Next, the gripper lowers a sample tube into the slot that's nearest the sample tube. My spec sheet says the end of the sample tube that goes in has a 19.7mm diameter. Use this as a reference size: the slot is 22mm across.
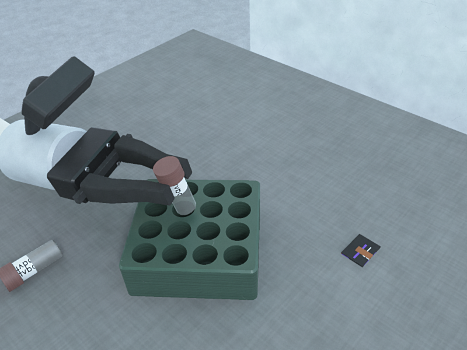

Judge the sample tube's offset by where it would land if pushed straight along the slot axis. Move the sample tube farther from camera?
Yes
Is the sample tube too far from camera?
No
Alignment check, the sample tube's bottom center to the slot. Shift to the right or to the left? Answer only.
Left
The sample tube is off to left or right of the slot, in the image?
Right
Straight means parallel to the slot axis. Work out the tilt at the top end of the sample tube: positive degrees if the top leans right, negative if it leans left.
-12°
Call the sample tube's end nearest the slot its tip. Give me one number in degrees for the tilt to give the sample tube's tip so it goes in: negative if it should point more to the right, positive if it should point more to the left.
+12°
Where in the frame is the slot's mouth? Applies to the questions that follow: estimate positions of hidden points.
[183, 208]
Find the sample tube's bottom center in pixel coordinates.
[186, 207]
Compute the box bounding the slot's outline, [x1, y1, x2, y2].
[171, 200, 194, 217]
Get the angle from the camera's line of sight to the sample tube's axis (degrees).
45
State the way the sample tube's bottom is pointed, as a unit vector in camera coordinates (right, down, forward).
[0.25, 0.69, 0.68]
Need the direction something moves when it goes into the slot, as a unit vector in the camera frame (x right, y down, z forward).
[0.04, 0.74, 0.67]
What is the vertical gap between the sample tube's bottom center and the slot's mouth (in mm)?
6.5
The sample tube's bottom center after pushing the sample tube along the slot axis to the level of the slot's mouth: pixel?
[187, 212]
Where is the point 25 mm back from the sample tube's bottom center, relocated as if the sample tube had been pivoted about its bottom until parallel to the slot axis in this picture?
[183, 188]
